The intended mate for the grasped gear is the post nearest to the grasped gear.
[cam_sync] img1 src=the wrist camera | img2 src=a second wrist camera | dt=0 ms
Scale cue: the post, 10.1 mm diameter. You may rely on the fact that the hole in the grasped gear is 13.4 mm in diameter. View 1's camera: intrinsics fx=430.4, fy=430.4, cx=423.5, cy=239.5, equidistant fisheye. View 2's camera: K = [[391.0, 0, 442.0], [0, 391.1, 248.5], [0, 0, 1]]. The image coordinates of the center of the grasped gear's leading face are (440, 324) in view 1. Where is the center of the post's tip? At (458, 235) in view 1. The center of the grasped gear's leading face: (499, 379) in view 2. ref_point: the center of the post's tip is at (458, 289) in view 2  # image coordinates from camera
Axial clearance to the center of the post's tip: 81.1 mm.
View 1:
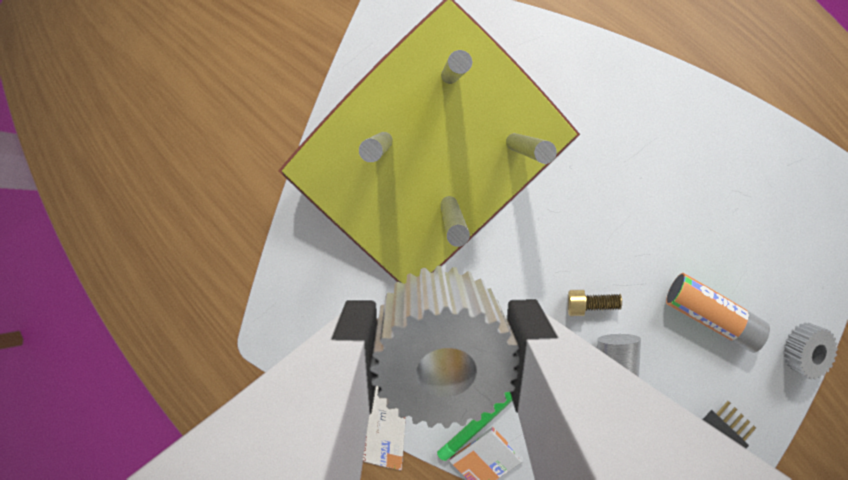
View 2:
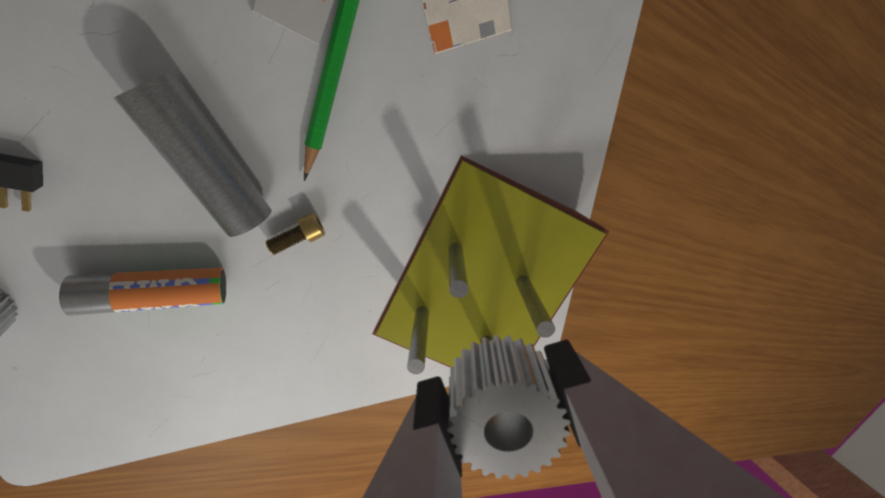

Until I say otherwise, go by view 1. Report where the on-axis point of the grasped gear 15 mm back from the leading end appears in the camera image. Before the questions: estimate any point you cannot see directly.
(444, 354)

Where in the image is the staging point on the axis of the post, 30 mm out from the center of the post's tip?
(464, 258)

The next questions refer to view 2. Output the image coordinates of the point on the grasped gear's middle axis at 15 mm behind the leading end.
(505, 412)

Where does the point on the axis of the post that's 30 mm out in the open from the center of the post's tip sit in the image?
(461, 316)

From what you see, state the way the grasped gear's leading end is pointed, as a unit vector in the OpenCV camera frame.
[0.03, -0.31, 0.95]

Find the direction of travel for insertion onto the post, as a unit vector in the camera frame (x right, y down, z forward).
[0.01, -0.31, 0.95]

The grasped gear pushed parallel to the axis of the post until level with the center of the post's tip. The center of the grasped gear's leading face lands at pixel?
(479, 282)

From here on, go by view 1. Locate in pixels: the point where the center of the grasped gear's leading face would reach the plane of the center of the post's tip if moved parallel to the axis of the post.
(432, 237)

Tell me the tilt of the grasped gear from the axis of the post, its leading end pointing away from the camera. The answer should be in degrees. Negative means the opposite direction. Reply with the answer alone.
-1

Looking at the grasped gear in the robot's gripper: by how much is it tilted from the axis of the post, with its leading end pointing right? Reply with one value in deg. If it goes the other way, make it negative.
-1
